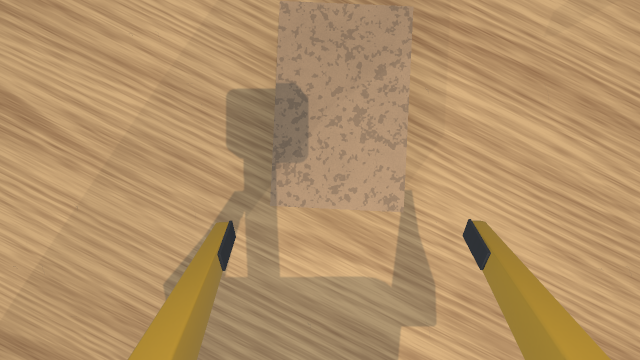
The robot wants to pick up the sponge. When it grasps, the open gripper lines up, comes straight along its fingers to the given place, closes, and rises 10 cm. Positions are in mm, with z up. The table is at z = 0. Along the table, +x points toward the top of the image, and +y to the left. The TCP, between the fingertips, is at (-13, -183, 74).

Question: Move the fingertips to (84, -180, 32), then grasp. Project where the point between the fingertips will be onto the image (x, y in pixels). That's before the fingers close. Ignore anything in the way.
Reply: (336, 30)

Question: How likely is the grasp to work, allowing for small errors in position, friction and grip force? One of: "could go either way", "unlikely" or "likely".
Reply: could go either way
